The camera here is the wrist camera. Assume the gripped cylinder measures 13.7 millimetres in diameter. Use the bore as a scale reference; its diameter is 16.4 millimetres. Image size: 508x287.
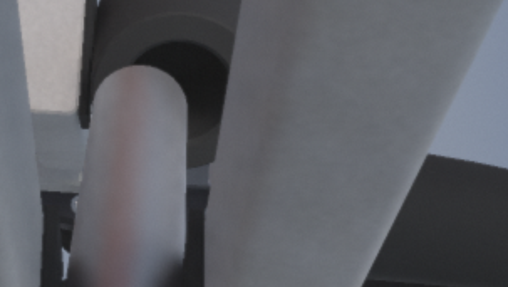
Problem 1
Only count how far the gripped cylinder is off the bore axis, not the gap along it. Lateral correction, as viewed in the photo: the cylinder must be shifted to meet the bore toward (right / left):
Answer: Right

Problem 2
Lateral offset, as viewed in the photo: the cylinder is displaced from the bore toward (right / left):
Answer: Left

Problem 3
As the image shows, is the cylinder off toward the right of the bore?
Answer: No

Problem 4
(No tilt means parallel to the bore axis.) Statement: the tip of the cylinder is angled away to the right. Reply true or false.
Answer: true

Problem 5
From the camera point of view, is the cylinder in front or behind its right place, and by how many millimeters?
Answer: In front, 1 mm

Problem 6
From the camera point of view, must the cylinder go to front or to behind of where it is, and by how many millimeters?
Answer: To behind, 1 mm

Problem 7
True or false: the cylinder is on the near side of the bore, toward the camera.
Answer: True
